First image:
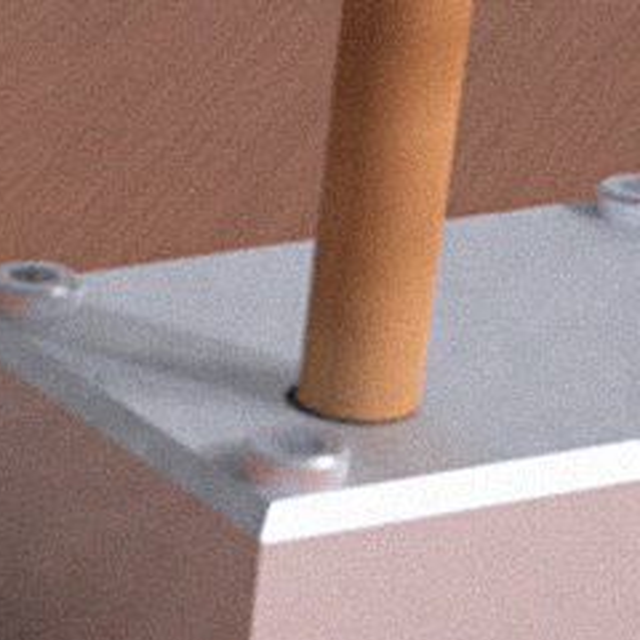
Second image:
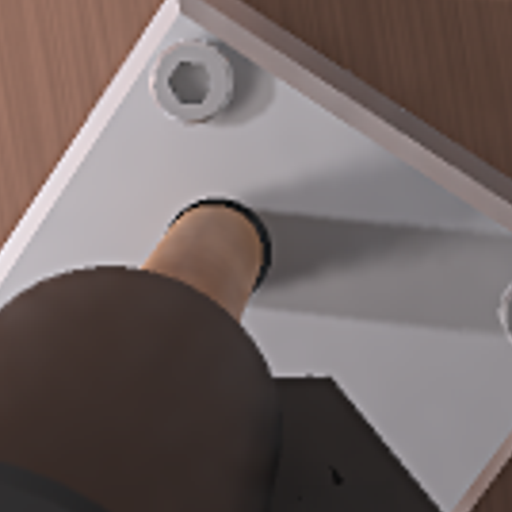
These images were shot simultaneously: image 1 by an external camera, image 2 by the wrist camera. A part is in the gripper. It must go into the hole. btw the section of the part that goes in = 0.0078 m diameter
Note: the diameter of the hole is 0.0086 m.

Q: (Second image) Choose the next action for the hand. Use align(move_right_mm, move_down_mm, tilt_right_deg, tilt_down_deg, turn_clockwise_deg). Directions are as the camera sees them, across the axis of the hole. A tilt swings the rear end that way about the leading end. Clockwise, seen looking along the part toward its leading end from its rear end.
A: align(0.3, -0.1, 0, 0, 0)
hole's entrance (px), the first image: [351, 400]
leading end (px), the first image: [357, 398]
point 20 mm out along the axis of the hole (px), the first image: [388, 101]
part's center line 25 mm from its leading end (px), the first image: [404, 21]
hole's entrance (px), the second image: [217, 251]
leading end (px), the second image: [212, 253]
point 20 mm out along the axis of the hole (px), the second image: [187, 307]
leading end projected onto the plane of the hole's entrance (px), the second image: [213, 253]
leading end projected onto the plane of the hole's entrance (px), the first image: [357, 400]
